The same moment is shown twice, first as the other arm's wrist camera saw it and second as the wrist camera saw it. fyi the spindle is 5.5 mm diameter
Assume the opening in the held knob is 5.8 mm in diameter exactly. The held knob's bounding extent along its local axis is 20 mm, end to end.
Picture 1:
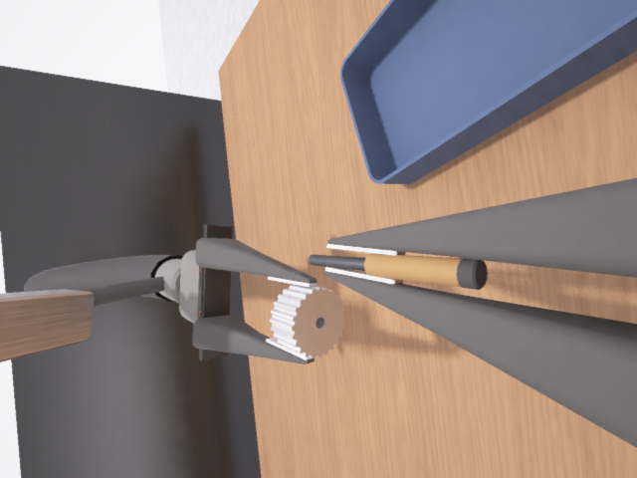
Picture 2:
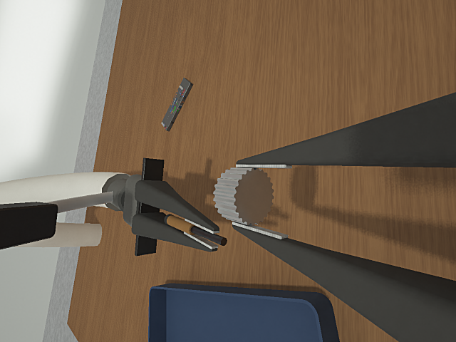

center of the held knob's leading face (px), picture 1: (320, 322)
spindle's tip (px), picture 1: (312, 259)
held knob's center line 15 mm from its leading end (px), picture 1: (302, 317)
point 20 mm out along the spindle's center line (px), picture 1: (289, 257)
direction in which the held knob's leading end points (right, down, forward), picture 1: [0.63, 0.00, -0.78]
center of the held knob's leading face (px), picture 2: (234, 193)
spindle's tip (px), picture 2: (223, 241)
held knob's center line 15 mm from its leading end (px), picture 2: (250, 195)
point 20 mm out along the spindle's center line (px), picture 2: (245, 250)
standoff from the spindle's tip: 0 mm
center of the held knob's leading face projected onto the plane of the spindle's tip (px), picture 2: (234, 193)
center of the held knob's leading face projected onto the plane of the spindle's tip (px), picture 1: (320, 322)
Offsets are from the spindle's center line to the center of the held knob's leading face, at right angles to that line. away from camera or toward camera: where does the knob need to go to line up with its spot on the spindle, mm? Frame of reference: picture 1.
toward camera, 13 mm
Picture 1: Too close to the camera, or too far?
Too far.
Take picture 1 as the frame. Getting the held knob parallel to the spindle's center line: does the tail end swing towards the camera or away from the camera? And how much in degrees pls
0°
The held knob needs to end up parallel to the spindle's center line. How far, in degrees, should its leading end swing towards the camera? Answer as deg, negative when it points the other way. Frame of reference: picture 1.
0
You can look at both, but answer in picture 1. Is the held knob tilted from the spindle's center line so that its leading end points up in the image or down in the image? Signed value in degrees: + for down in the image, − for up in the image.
0
